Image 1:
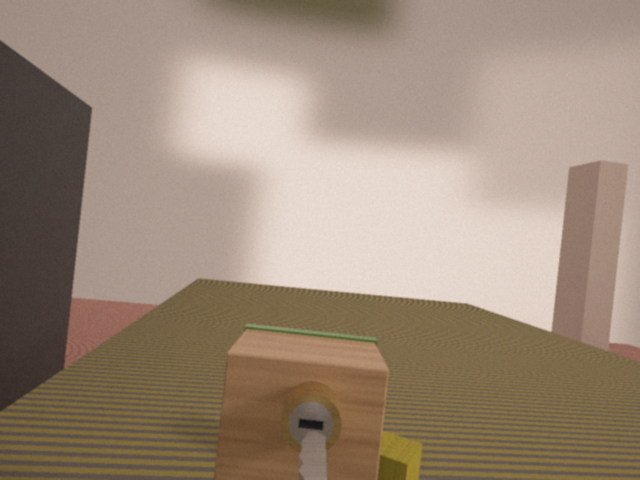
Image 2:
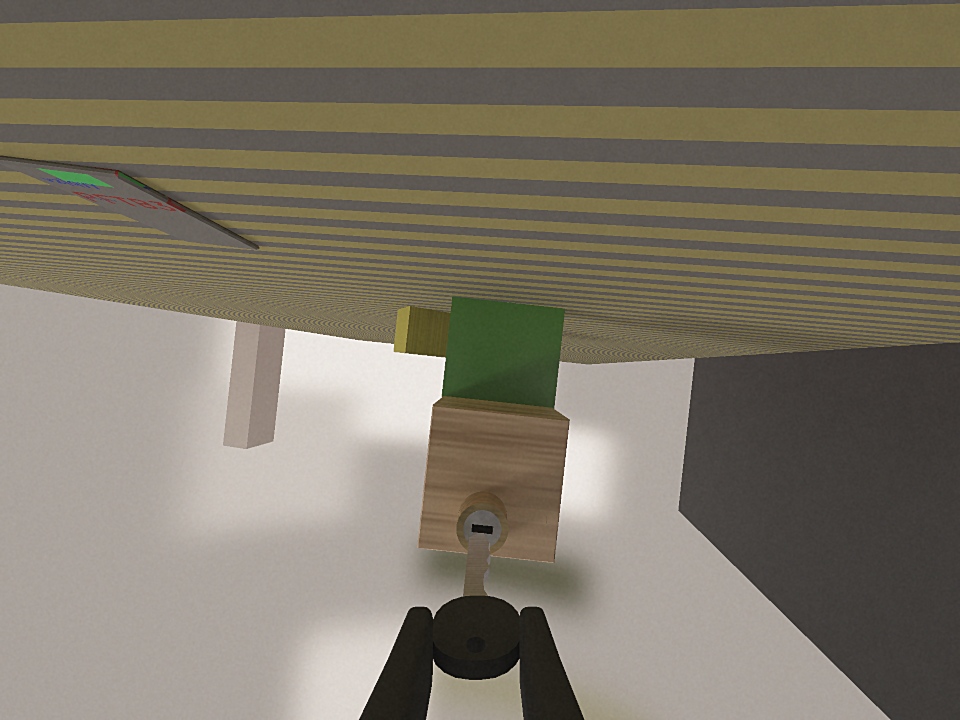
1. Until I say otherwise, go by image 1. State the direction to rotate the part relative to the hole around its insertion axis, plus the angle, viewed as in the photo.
clockwise, 6°
